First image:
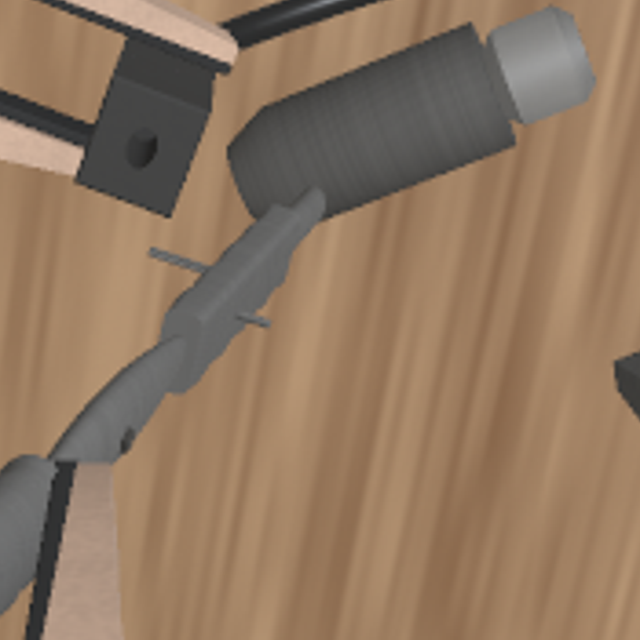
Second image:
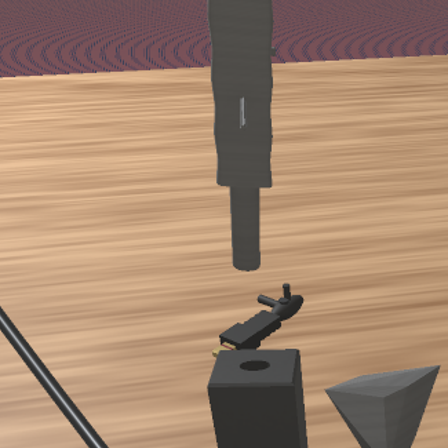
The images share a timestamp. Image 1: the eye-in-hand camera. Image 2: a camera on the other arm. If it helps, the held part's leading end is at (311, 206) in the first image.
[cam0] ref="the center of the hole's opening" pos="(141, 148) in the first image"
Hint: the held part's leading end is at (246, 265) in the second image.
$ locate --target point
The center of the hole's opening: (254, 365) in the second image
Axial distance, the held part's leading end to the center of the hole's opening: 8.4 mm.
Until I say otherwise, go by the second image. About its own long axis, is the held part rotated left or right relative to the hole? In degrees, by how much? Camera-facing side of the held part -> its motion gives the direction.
Right, 7°
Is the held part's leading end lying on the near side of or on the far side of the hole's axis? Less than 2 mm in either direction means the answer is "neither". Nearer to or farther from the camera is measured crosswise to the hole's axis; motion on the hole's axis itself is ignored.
Far side
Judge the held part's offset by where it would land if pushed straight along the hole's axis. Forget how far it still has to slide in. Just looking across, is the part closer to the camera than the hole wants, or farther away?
farther away
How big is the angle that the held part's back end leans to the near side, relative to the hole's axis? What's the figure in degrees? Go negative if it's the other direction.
15
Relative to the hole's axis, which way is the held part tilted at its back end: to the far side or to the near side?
Near side
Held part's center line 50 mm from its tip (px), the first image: (165, 364)
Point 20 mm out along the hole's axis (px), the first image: (130, 190)
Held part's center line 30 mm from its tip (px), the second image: (241, 70)
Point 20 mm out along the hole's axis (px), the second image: (237, 232)
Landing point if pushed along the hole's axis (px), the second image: (252, 313)
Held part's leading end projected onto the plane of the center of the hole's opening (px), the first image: (309, 188)
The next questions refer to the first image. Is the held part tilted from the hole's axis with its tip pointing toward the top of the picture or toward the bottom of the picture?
Up
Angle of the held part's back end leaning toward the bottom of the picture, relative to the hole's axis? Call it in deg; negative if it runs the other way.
2
